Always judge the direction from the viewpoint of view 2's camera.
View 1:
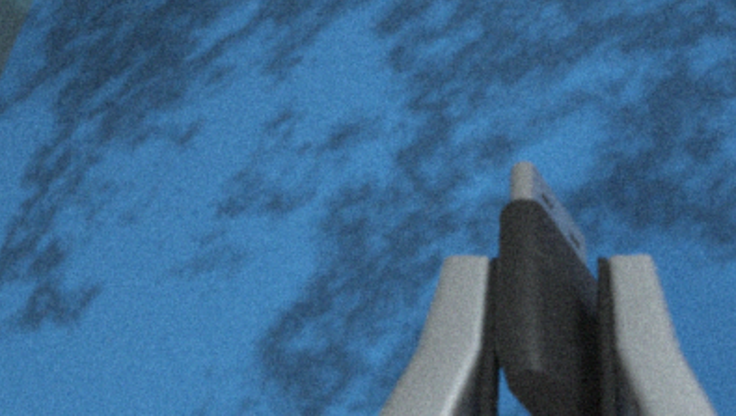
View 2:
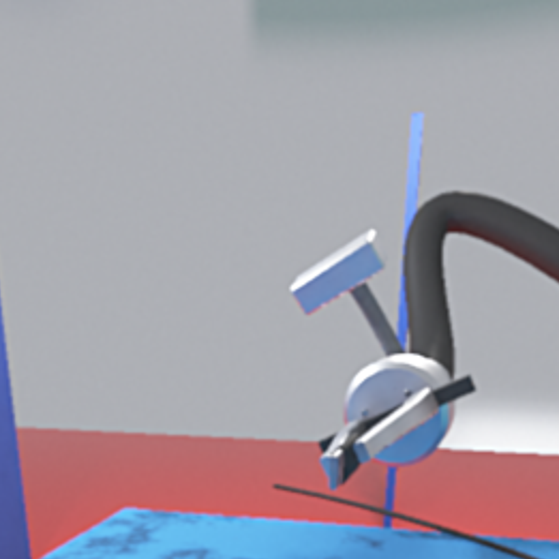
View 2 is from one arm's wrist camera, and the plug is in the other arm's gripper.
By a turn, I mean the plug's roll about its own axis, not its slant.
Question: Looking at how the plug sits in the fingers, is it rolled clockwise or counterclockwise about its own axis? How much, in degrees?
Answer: clockwise, 28.3 degrees
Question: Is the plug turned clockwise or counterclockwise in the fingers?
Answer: clockwise
